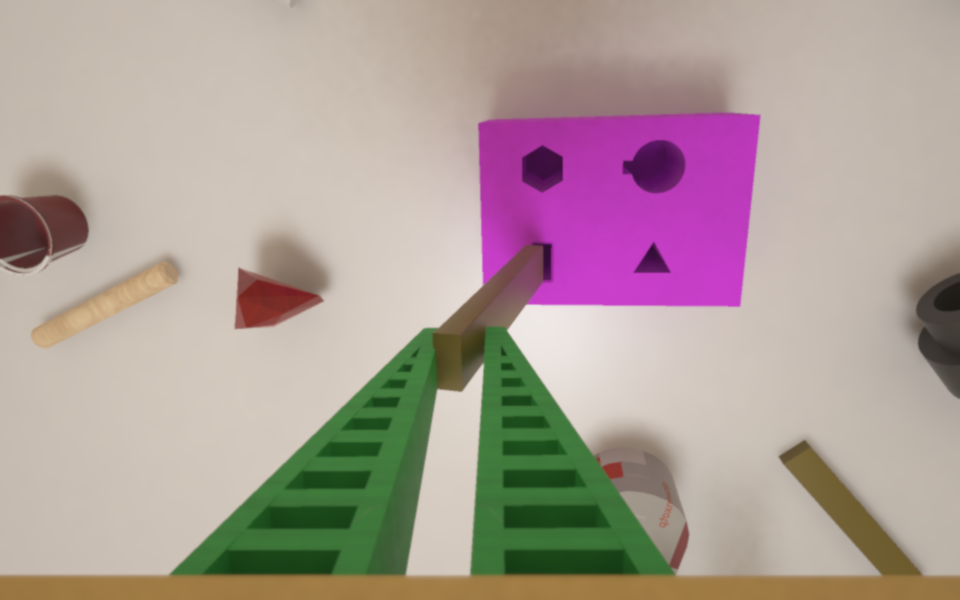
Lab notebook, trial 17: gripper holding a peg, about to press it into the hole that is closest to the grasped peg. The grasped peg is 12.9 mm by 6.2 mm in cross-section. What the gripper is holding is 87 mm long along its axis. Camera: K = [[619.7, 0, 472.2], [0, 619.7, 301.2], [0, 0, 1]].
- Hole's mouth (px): x=542, y=262
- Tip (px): x=534, y=264
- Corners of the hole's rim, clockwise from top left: x=532, y=243, x=551, y=243, x=551, y=281, x=532, y=281
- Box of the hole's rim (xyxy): [532, 243, 551, 281]
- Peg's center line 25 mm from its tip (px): x=516, y=284
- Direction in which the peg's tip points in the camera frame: [0.30, -0.29, 0.91]
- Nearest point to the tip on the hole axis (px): x=541, y=265
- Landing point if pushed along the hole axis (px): x=534, y=261
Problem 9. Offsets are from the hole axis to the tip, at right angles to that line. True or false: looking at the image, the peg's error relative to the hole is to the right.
False
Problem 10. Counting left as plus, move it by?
-2.7 mm
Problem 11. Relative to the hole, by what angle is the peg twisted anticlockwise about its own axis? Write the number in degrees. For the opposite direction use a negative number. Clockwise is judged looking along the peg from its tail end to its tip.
0
